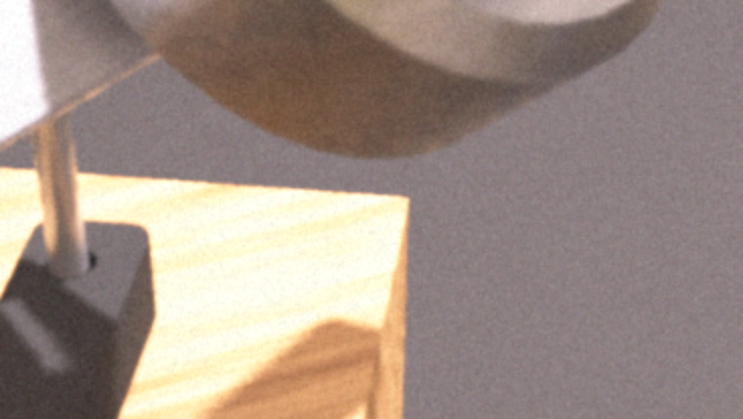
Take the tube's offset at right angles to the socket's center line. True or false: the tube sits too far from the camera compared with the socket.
False

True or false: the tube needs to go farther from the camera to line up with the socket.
True

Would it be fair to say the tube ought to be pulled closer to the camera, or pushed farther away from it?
pushed

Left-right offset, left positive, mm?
1.3 mm

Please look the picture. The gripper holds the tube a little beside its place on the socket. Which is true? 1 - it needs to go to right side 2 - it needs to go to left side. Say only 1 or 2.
1
